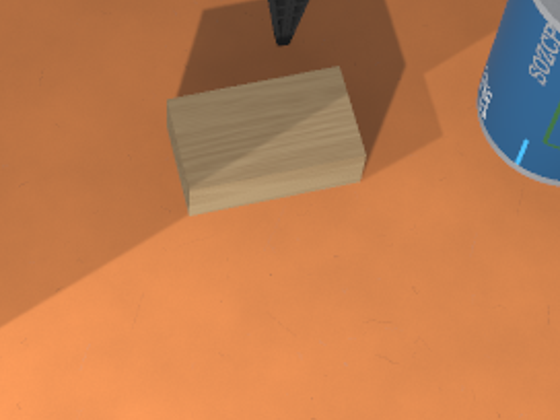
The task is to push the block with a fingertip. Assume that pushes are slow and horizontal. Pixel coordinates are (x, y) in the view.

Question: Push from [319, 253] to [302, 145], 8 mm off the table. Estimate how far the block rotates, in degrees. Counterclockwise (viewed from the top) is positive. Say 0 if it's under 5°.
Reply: 22

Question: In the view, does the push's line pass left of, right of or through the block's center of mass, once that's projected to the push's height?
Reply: Right of it

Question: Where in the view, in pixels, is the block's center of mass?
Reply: [264, 141]

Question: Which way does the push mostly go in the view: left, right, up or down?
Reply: up
